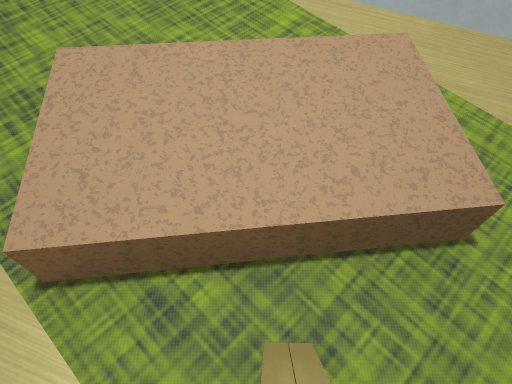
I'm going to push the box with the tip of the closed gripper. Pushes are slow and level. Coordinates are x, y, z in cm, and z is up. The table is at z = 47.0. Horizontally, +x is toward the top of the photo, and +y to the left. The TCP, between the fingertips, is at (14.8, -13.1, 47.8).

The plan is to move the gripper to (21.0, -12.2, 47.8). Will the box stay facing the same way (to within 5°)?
Yes.

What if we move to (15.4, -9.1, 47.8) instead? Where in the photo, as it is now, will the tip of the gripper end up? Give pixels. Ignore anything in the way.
(161, 347)
